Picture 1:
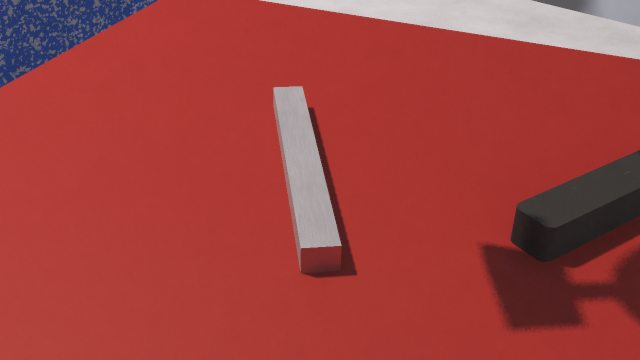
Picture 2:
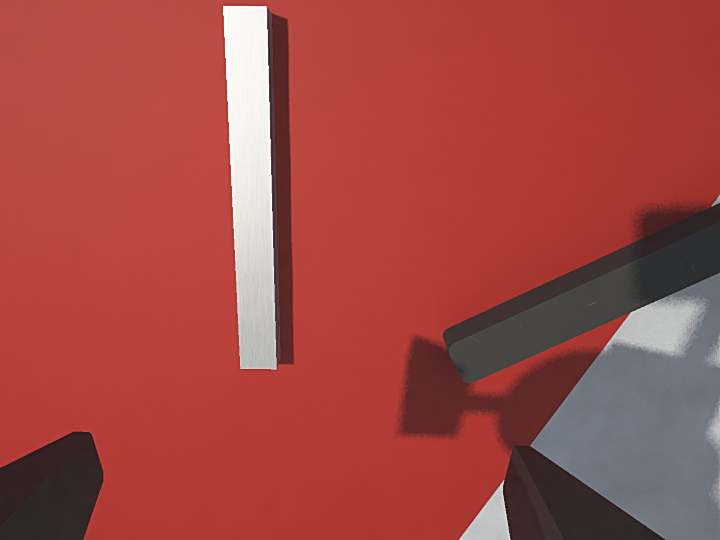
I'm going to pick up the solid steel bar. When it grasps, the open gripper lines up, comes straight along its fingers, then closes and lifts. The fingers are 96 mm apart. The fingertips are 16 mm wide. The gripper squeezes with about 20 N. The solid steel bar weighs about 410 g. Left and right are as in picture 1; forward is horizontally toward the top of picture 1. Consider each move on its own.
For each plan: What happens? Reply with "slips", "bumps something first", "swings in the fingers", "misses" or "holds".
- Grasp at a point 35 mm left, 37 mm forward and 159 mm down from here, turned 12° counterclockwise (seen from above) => holds
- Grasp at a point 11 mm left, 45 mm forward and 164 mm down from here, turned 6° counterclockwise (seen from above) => holds
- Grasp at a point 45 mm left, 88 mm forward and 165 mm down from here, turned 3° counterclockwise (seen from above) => holds
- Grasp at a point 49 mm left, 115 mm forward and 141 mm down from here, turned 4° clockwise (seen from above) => misses
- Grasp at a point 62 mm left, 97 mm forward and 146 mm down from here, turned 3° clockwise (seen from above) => misses
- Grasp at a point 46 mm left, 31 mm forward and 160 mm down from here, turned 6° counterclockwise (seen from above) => holds
